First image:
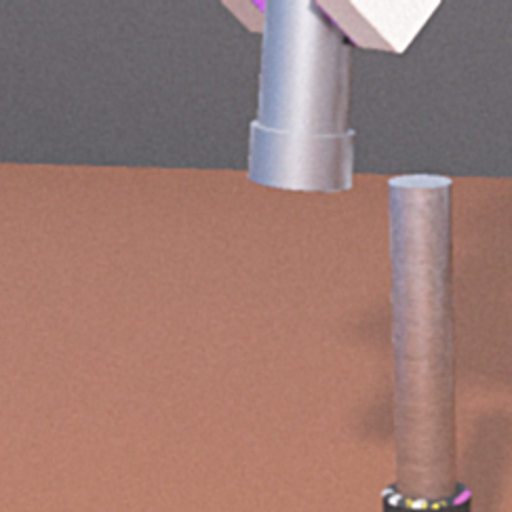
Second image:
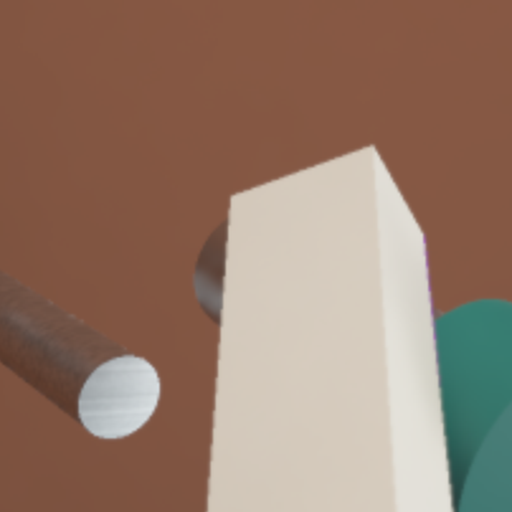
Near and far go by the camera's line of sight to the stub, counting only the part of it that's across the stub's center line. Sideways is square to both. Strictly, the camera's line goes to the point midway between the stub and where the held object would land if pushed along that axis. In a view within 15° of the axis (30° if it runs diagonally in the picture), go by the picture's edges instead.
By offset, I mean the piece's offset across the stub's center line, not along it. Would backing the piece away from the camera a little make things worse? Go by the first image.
No
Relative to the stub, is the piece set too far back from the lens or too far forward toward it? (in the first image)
Too far forward toward the lens, 12.6 mm.
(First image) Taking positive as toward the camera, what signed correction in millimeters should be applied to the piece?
-12.6 mm
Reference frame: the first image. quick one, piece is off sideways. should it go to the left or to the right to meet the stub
to the right
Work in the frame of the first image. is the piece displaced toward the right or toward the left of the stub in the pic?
toward the left
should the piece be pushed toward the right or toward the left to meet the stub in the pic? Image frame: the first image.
toward the right
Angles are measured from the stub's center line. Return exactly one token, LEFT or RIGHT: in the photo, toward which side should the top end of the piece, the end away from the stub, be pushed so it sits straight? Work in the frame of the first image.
LEFT
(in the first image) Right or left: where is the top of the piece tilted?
right
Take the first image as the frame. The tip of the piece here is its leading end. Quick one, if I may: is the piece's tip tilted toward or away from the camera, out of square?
Toward
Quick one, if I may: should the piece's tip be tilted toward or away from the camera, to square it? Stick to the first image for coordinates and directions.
Away
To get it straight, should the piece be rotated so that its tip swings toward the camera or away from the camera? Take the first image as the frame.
Away from the camera
